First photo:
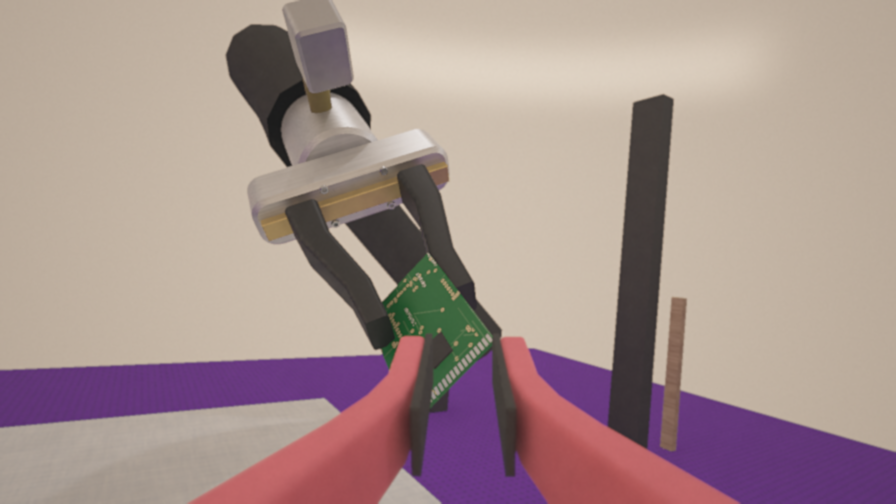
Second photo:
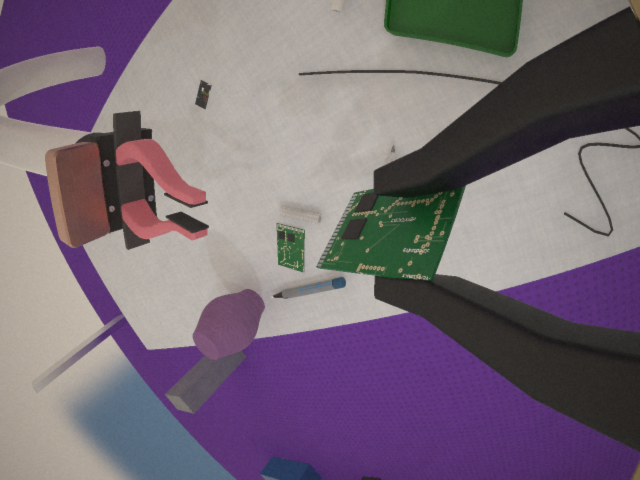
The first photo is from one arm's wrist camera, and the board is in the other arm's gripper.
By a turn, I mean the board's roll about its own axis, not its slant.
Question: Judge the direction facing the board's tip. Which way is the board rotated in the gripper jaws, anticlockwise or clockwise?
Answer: anticlockwise

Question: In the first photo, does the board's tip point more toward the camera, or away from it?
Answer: toward

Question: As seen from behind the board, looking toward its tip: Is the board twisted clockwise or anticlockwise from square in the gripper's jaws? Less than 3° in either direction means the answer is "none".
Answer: clockwise

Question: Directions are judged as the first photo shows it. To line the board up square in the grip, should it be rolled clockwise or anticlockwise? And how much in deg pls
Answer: clockwise, 32°
